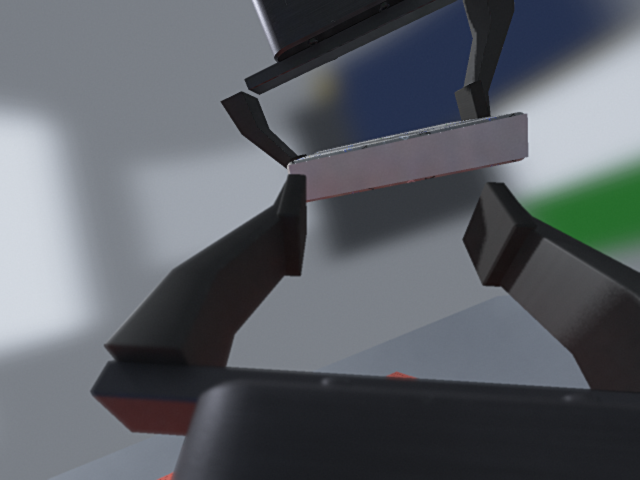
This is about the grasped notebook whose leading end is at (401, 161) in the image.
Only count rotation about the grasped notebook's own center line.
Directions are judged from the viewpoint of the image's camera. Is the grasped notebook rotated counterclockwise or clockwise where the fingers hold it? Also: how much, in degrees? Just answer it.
Clockwise, 10 degrees

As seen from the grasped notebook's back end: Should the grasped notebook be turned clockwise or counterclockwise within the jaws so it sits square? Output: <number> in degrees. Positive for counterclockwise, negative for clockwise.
-10

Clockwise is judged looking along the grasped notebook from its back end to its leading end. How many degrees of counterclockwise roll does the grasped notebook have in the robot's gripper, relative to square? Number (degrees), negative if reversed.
10
